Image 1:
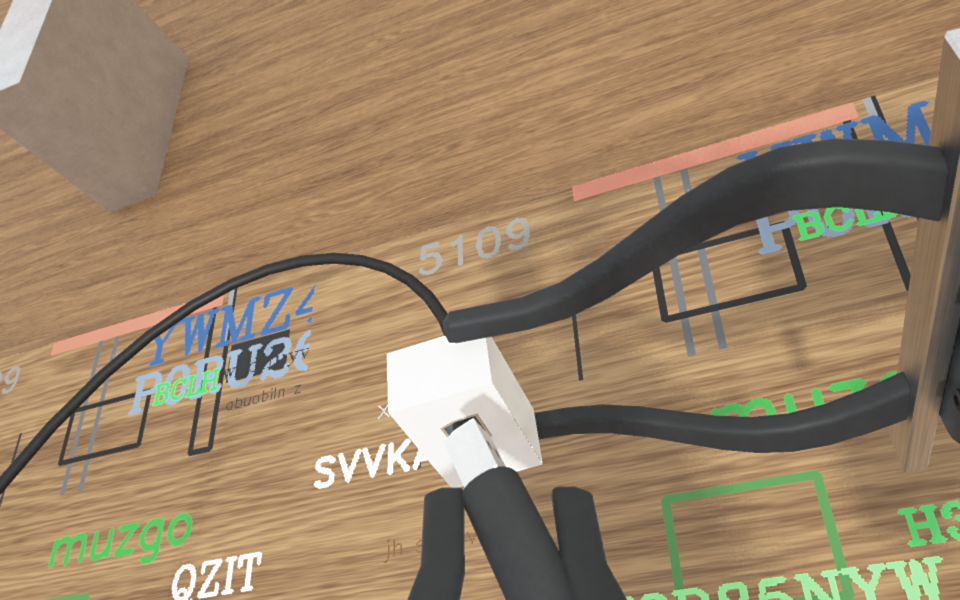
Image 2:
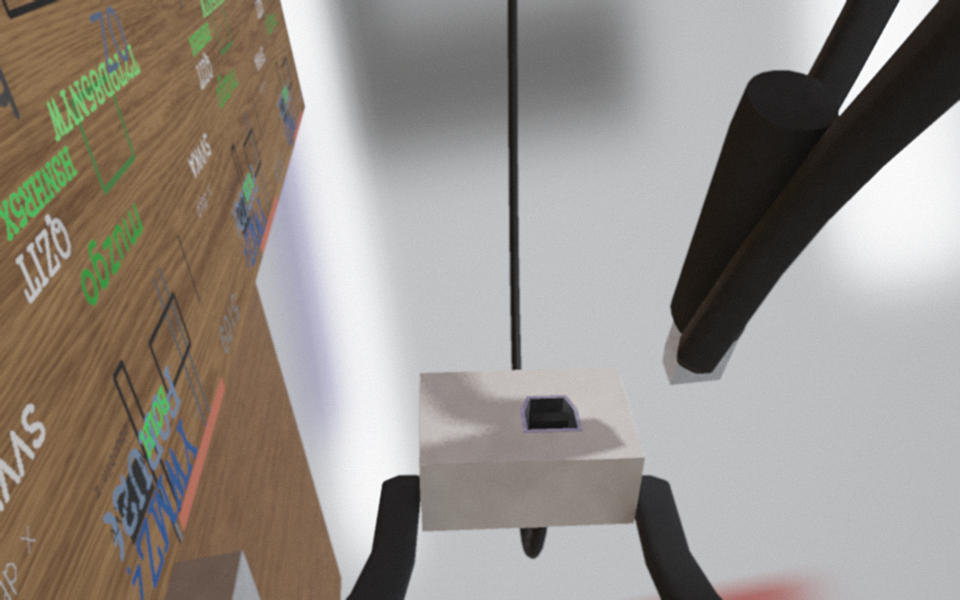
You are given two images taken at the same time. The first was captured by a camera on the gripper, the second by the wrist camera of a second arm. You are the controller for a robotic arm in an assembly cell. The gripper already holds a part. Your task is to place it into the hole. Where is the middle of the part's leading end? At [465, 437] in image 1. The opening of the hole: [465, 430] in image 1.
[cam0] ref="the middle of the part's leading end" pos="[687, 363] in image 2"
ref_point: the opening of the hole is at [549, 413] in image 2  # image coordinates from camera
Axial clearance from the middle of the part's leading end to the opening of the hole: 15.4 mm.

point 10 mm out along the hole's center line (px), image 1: [469, 470]
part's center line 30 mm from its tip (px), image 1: [530, 571]
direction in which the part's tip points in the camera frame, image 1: [-0.37, -0.62, 0.70]
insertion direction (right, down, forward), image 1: [-0.09, -0.73, 0.67]
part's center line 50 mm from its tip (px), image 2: [789, 107]
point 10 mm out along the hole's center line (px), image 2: [553, 368]
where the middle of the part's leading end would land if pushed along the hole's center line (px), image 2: [673, 435]
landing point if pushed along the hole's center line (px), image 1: [459, 372]

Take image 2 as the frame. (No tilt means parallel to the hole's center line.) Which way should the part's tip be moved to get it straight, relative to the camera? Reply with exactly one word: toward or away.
toward

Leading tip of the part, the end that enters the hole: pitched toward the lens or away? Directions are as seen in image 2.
Away

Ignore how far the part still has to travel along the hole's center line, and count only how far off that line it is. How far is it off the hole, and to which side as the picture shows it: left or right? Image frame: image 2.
21 mm to the right

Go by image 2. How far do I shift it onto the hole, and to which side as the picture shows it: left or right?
21 mm to the left

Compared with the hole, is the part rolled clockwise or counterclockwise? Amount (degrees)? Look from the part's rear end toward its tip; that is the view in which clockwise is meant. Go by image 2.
counterclockwise, 5°

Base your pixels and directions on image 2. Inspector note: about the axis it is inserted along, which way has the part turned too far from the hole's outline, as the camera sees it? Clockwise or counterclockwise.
counterclockwise

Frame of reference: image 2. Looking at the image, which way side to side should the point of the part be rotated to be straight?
Right

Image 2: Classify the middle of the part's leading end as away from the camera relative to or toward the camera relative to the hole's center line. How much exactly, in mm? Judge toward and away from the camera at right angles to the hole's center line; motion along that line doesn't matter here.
toward, 1 mm

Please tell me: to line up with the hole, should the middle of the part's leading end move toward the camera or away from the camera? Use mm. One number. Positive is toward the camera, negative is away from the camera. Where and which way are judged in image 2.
-1

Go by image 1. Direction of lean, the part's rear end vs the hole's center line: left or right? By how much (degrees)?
right, 16°

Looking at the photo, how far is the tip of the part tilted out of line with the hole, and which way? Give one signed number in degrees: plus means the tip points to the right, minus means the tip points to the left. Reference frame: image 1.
-16°
